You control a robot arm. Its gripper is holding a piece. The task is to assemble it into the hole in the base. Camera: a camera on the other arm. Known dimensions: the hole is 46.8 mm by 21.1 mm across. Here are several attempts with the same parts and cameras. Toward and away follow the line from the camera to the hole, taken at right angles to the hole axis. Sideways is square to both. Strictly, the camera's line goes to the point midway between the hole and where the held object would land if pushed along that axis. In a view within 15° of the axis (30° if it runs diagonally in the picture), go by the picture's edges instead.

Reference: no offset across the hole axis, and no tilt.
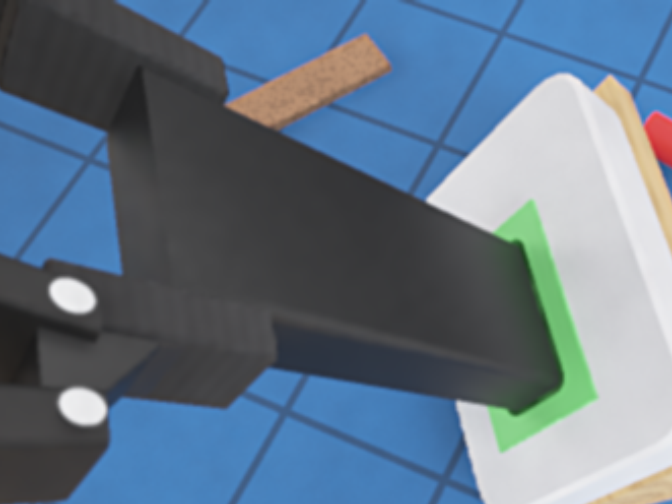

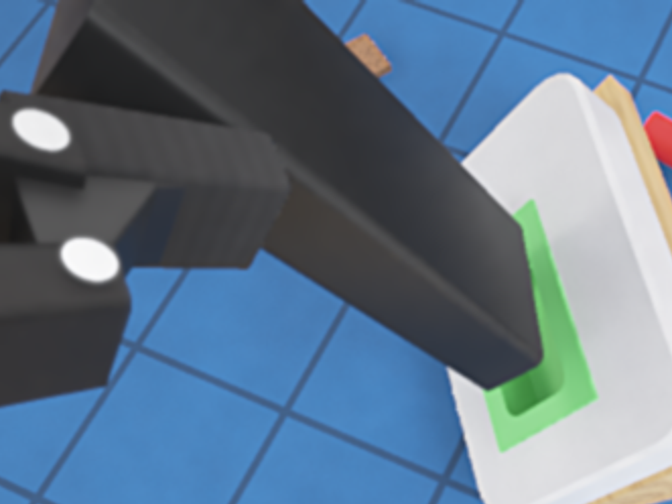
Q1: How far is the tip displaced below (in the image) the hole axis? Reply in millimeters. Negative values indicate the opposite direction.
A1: -4.3
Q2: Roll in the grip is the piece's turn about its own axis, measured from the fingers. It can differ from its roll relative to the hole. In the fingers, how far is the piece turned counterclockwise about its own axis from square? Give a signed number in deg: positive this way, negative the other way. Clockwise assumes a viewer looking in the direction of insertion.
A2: -4
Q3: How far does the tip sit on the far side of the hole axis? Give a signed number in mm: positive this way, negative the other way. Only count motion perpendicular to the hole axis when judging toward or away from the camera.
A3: -7.8
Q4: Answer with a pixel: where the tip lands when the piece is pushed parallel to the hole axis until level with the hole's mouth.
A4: (540, 318)

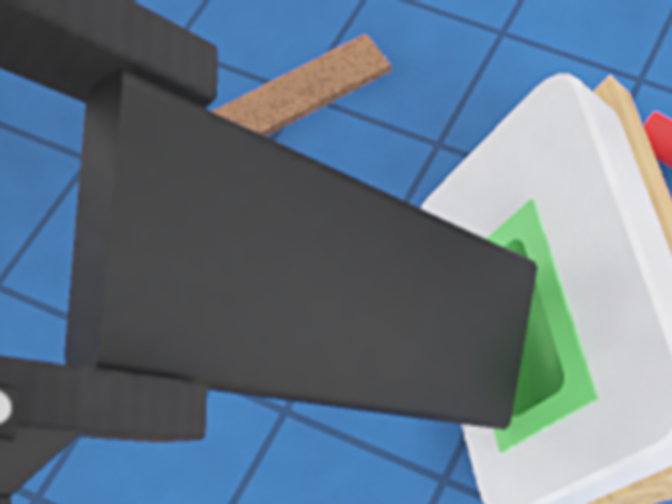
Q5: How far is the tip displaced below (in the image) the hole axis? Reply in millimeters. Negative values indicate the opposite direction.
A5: 5.6
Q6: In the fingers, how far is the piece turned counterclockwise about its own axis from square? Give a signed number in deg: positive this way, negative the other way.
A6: -11
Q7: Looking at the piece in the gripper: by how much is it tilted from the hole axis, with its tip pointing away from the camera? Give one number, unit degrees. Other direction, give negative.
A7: 0
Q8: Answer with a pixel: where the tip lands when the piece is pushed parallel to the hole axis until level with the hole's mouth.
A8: (514, 349)

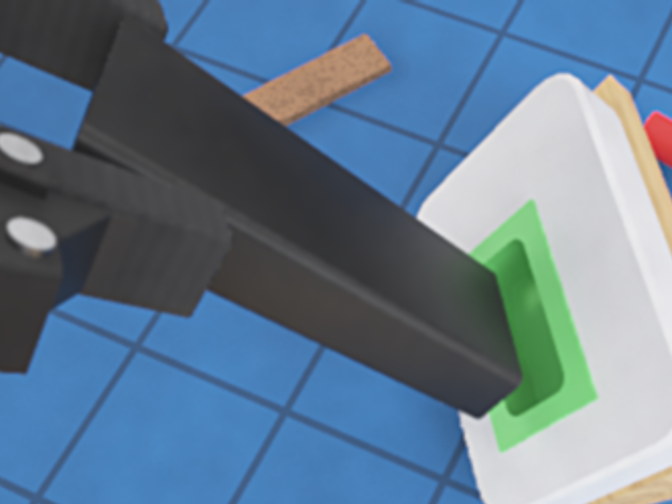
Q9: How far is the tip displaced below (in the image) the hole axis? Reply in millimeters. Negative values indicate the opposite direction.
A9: 6.1
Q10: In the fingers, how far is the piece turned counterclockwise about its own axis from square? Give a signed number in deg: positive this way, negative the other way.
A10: 0
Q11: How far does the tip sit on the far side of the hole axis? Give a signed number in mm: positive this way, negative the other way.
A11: 1.9
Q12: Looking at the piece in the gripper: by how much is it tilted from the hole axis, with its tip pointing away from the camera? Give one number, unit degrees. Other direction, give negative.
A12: -11
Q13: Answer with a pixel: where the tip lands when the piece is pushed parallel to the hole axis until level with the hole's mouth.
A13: (504, 348)

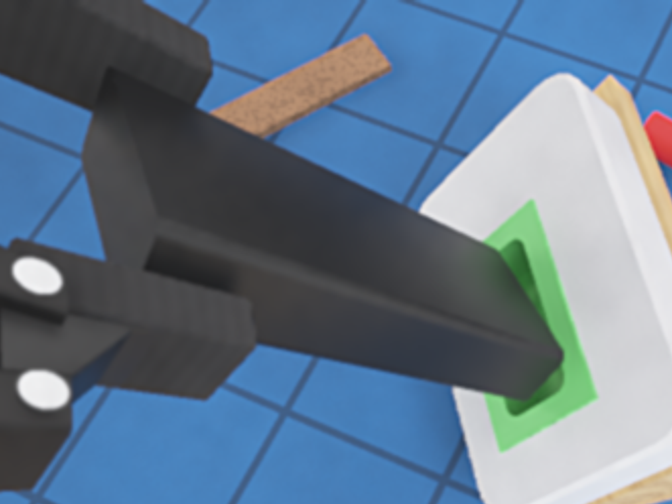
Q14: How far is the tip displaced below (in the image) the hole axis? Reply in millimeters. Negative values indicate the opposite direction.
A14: -0.6
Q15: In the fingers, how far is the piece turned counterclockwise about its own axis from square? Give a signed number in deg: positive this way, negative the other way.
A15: 16
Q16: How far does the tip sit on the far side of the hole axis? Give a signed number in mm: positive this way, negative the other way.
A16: -0.1
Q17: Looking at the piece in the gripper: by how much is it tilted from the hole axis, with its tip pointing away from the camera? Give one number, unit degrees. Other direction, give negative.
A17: -1
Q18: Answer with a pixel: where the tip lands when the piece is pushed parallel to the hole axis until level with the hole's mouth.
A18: (515, 325)

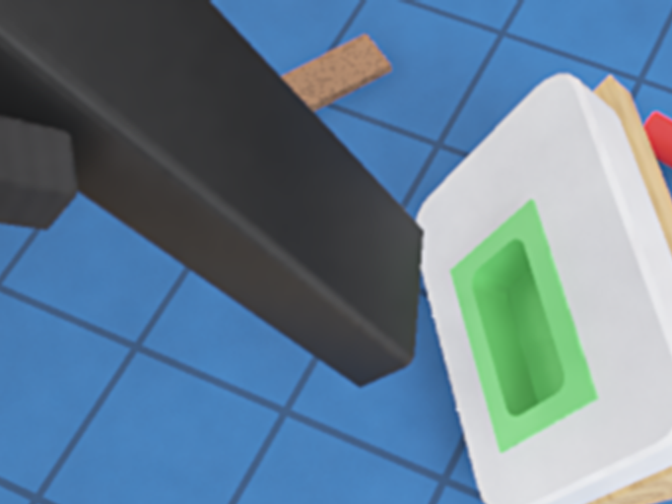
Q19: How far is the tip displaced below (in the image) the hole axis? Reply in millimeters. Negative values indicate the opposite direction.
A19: 3.8
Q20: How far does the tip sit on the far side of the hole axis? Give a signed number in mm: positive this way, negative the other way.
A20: 9.7
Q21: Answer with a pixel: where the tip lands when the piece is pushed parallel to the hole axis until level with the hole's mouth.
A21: (487, 333)
